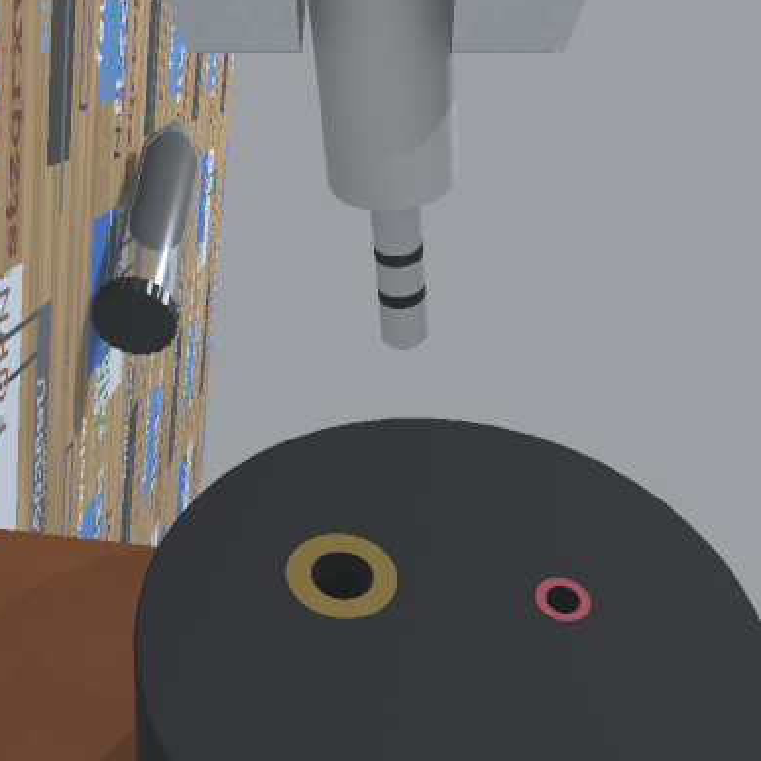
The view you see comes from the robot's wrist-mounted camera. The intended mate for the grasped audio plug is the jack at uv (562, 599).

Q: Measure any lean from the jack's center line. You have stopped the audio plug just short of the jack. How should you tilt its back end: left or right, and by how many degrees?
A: Right, 11°
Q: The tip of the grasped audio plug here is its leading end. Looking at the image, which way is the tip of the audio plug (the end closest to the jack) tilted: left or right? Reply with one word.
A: right
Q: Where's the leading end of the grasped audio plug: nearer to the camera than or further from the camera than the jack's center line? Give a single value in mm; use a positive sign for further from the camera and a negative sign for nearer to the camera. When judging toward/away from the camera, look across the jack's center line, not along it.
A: -14.8
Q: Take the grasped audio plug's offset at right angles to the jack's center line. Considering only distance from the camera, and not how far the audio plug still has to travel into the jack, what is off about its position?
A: It is too close to the camera
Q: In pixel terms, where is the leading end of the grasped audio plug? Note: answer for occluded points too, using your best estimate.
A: [404, 339]
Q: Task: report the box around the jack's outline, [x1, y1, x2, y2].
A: [545, 585, 580, 613]
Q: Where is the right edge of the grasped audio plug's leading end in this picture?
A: [420, 341]
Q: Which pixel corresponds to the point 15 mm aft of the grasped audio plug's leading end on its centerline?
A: [391, 161]
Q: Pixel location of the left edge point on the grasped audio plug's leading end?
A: [389, 338]
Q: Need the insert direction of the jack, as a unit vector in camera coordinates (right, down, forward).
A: [-0.12, 0.62, 0.77]
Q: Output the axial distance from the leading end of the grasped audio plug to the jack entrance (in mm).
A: 39.6
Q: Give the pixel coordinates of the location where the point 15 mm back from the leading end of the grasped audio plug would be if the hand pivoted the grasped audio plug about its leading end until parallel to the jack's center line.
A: [436, 164]
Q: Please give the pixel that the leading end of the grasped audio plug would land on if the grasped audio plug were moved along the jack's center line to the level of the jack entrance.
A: [348, 655]
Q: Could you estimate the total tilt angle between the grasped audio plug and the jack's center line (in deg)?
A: 12
